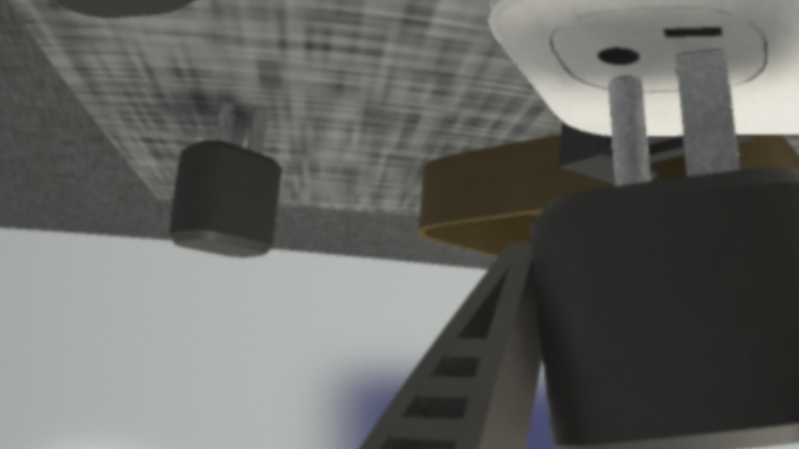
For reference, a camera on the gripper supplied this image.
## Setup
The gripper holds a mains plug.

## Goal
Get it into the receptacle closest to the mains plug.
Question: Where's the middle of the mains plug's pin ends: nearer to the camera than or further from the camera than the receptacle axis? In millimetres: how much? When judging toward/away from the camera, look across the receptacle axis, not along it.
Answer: Nearer, 0.2 mm
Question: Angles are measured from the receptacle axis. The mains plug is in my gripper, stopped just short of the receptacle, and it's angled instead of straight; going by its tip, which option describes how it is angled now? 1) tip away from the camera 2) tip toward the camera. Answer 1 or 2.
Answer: 2
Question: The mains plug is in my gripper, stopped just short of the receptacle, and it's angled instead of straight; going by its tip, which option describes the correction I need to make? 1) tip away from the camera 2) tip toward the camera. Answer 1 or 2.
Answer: 1
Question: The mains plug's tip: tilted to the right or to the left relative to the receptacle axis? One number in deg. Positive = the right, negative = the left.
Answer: -7
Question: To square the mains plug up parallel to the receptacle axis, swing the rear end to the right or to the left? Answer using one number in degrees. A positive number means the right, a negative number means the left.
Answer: -7
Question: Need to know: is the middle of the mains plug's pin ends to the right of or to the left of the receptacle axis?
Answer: Right
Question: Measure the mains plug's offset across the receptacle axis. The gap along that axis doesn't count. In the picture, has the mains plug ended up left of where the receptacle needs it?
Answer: No
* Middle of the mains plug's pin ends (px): (667, 74)
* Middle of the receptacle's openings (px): (660, 54)
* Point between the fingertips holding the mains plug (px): (691, 268)
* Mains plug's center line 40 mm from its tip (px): (697, 368)
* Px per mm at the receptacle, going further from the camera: 3.1
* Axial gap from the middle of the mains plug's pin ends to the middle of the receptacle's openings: 3.1 mm
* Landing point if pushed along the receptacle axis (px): (668, 54)
